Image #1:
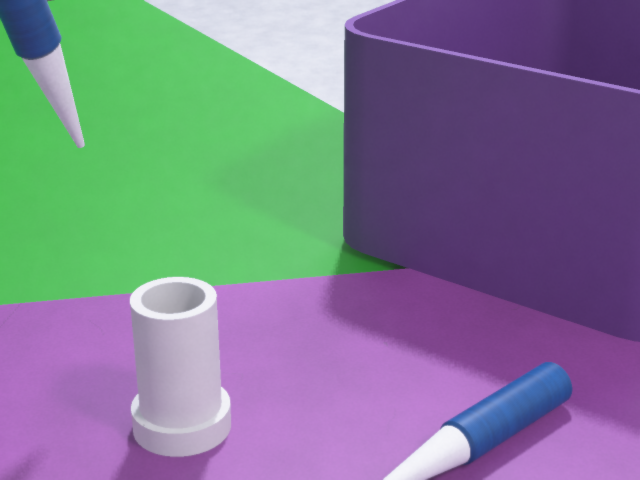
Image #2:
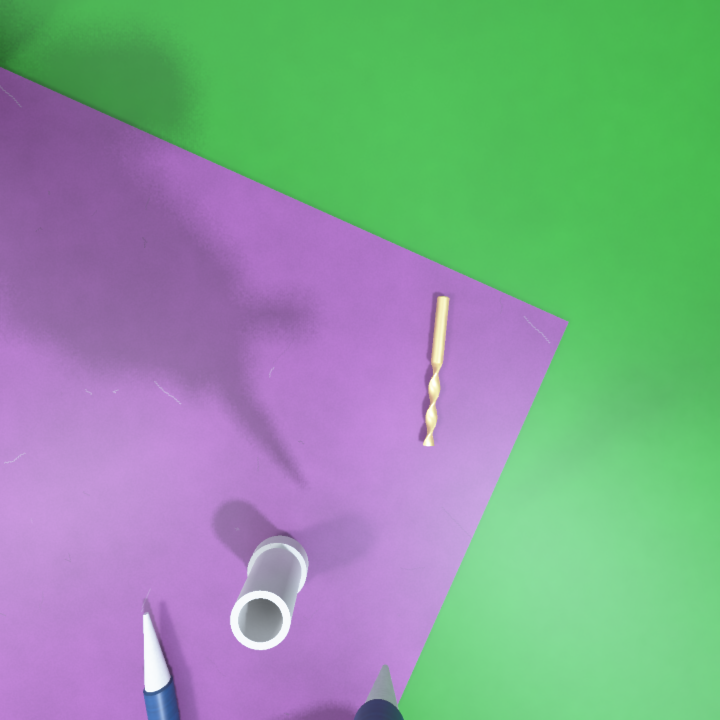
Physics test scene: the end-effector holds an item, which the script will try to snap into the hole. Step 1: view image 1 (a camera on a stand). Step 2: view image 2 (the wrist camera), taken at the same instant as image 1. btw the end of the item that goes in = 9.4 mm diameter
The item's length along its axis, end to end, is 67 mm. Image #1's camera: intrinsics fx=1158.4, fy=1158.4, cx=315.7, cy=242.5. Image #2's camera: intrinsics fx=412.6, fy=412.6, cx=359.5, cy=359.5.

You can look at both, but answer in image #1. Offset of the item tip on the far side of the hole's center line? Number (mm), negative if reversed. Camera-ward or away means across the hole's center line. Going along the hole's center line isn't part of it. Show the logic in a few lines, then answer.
Image #1: leading end at [81, 145], hole at [173, 297]
Image #2: leading end at [385, 668], hole at [260, 620]
Let g be the gap along the axis, d the offset away from image #1's camera, and s the offset to the right in image #1
s ≈ -18.4 mm
In image #1 it looks 38.6 mm out along the axis: 0.87 g + 0.49 d + 0.02 s = 38.6
In image #2 it looks 36.2 mm across the axis (right is positive): 1.0 d - 0.08 s = 36.2
Solving: g = 25.2 mm, d = 34.7 mm
=> +34.7
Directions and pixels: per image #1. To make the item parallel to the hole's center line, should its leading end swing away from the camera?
No
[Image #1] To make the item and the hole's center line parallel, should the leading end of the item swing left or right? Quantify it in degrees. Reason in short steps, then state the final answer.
Leading end at [81, 145]
30 mm back along its center line: [37, 42]
If it were straight, that would be at [68, 25]
The difference has a component of 31.3 px left
At about 4.45 px/mm, that's 31.3 / 4.45 = 7.0 mm
Its back end leans asin(7.0 / 30) = 13° that way, so its leading end points right
=> 13° left
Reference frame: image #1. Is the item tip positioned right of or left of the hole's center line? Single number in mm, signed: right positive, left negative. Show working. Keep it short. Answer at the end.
Leading end at [81, 145], hole at [173, 297]
Gap along the axis ≈ 25.2 mm
Pushed straight in, it lands at [90, 237]
Its miss has a component of 77.0 px left
Scale that way ≈ 4.19 px/mm
Offset = 77.0 / 4.19 = 18.4 mm
=> -18.4
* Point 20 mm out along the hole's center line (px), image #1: [167, 219]
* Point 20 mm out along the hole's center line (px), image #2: [244, 666]
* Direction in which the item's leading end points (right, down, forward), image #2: [0.10, 0.29, 0.95]
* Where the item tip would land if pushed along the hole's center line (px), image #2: [379, 610]
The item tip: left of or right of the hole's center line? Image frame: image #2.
Right
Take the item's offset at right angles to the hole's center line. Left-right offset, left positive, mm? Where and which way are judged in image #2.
-38.6 mm
